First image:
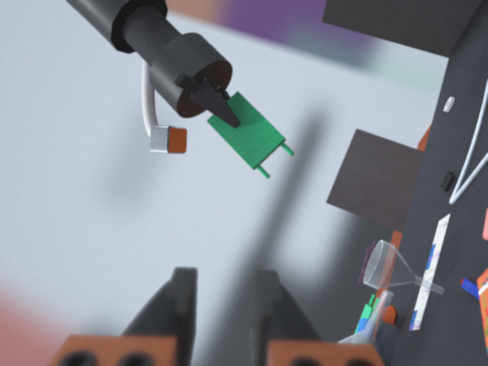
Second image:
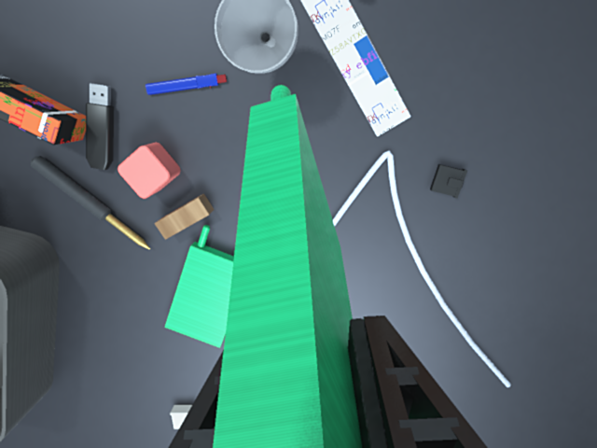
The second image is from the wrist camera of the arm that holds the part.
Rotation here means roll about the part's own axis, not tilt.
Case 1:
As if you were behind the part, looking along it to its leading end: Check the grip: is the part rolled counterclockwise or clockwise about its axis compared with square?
Counterclockwise

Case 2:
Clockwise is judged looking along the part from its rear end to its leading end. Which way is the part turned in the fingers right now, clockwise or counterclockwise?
Counterclockwise

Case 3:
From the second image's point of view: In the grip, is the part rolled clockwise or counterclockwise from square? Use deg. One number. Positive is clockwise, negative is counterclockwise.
-13
